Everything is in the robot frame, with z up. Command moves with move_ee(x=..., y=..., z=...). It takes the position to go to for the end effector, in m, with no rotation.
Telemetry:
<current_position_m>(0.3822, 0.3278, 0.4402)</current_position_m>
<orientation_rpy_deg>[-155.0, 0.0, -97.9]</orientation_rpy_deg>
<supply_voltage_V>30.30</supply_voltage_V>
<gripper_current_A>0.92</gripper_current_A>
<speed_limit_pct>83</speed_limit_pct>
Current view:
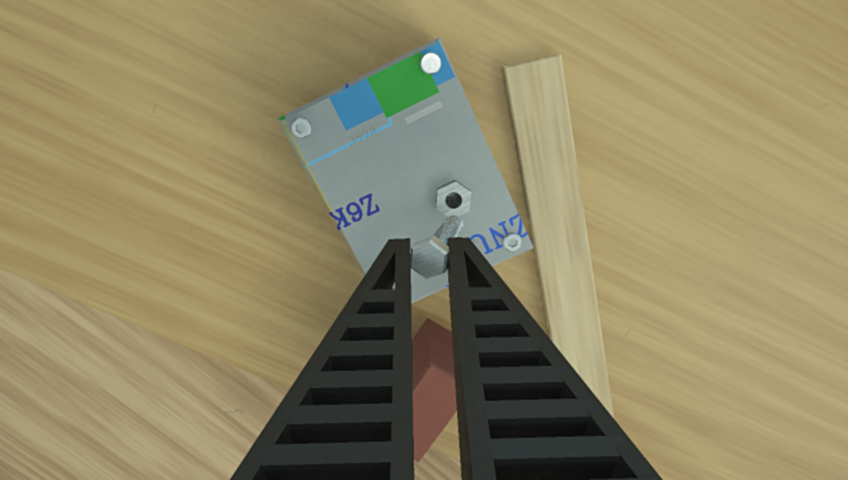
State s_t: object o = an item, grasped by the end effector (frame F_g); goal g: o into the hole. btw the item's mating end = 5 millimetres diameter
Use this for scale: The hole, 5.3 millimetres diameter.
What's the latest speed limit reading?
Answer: 83%
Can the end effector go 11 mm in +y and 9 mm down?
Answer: move_ee(x=0.3822, y=0.3388, z=0.4312)
